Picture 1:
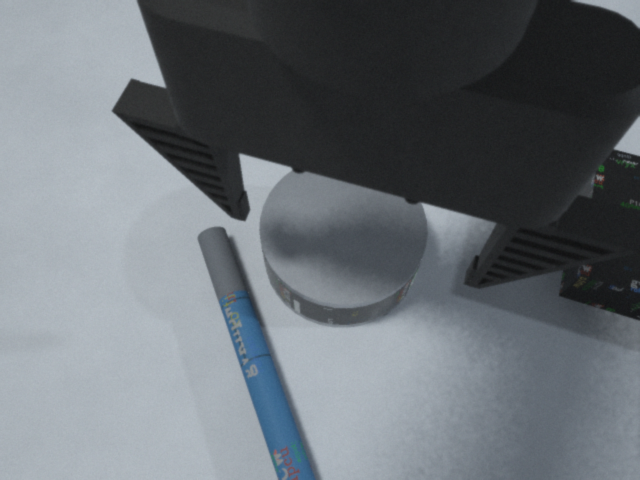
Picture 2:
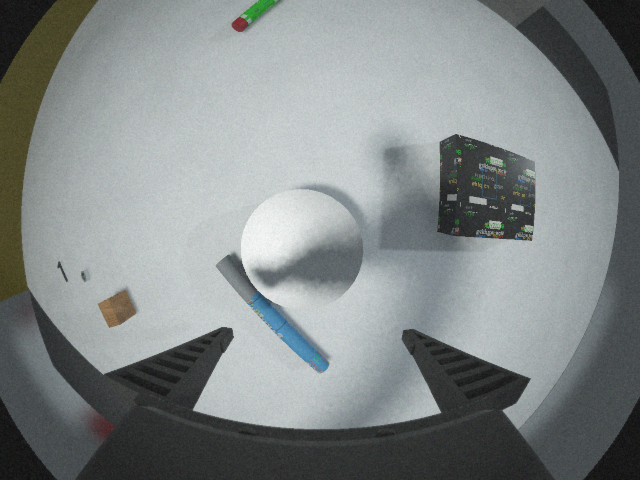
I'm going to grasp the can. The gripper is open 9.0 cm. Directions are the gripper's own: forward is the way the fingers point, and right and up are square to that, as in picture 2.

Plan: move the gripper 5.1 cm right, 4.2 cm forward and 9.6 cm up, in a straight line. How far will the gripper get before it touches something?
All the way

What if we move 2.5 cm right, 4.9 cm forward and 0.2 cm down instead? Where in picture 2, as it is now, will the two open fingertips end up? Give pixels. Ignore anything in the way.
(289, 301) and (410, 300)

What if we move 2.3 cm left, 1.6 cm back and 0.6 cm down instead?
(185, 351) and (364, 366)

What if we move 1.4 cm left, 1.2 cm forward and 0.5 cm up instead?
(218, 312) and (373, 317)

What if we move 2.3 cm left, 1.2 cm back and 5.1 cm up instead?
(170, 242) and (374, 245)
